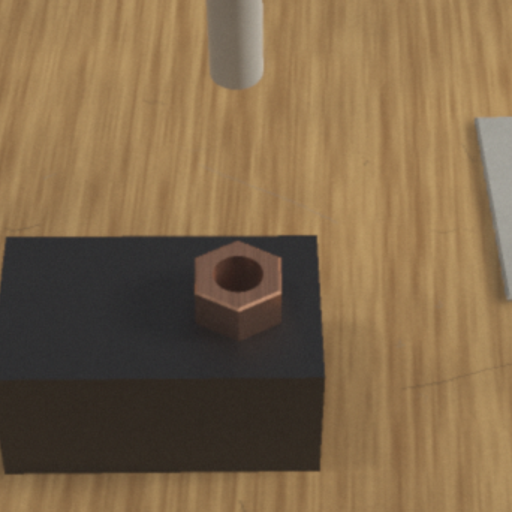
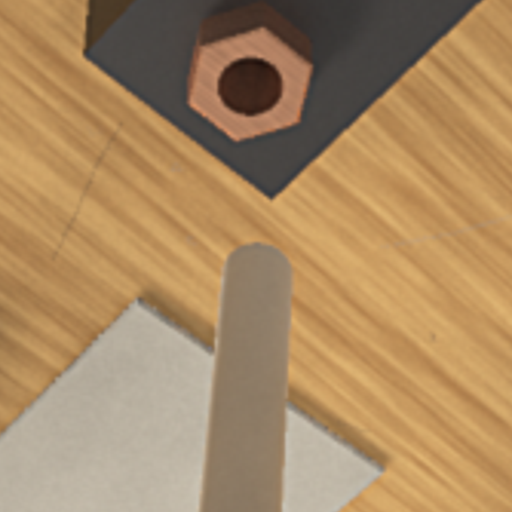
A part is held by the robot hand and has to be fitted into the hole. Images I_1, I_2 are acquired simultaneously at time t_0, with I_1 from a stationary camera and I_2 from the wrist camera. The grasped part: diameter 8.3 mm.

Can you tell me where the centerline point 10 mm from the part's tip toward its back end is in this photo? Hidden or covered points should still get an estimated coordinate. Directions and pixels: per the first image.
(234, 21)

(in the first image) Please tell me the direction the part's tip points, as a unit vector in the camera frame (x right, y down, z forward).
[0.00, 0.59, 0.81]

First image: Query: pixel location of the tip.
(236, 70)

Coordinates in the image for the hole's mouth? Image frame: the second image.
(250, 86)

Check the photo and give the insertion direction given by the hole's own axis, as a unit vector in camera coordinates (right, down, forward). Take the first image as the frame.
[-0.02, 0.66, 0.75]

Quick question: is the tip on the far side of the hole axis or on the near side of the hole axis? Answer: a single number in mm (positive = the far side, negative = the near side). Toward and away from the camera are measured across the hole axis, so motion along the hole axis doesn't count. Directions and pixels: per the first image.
-0.1

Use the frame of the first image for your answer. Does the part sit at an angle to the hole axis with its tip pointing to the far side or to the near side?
Far side

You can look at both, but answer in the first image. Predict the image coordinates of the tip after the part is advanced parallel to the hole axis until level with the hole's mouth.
(237, 274)

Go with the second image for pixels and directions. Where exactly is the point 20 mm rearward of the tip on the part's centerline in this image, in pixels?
(250, 364)

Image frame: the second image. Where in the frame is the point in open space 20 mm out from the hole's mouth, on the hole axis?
(253, 164)

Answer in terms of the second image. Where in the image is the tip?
(257, 274)

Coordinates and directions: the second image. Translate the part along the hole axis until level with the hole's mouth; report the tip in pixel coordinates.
(250, 85)

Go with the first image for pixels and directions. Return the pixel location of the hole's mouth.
(238, 274)

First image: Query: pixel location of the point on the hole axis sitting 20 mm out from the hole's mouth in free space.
(237, 189)
